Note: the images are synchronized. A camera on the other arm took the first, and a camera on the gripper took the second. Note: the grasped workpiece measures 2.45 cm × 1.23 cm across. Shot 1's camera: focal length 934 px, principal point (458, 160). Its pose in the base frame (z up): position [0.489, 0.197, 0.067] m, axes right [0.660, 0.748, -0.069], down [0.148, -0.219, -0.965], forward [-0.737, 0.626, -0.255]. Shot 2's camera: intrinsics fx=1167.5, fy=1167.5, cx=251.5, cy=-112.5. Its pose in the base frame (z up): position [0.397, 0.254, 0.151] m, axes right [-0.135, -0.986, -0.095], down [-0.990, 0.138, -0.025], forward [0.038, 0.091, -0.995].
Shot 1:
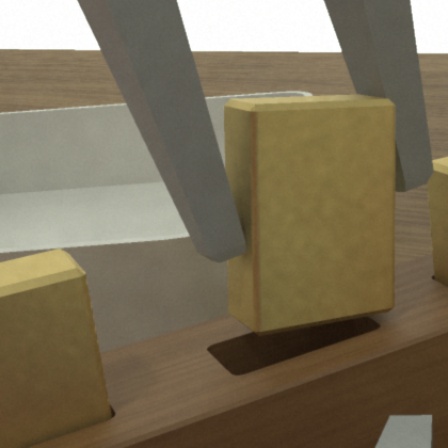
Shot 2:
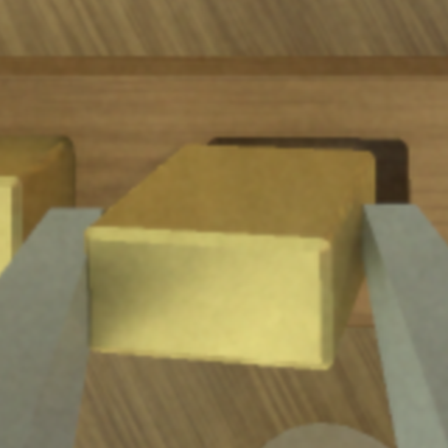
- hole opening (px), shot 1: (294, 337)
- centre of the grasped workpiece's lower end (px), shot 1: (312, 315)
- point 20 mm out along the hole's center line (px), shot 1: (280, 219)
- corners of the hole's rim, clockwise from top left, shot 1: (203, 347), (346, 302), (384, 327), (234, 377)
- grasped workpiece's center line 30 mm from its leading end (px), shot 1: (311, 131)
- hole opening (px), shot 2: (307, 191)
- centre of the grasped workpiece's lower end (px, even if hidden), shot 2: (277, 195)
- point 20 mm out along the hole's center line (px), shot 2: (298, 234)
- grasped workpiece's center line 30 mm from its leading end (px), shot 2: (216, 280)
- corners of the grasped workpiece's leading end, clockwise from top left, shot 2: (189, 150), (367, 157), (369, 241), (191, 232)
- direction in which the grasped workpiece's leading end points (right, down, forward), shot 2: [0.22, -0.03, 0.97]
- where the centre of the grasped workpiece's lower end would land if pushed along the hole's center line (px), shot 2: (279, 190)
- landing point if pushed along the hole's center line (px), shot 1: (314, 330)

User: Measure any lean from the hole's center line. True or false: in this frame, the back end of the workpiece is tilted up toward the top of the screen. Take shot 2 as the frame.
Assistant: False

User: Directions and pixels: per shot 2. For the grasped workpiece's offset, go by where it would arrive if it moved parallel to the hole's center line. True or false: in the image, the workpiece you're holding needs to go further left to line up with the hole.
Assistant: False

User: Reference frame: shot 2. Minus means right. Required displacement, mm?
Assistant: -3.5 mm

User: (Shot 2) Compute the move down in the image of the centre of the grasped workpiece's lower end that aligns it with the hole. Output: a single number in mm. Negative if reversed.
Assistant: 0.1

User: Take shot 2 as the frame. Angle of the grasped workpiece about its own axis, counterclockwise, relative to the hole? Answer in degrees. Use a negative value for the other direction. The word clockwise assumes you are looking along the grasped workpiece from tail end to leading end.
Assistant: 0.0

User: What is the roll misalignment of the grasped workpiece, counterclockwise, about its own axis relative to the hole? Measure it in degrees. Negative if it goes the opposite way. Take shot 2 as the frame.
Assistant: 0.0

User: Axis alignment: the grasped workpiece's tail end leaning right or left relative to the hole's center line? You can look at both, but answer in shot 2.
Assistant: left

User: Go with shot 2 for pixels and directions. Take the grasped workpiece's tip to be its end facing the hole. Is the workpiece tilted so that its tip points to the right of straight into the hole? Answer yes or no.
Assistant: yes

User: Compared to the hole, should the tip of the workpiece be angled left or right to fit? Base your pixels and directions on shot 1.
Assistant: Right.

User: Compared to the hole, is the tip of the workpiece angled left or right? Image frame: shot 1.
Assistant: Left.
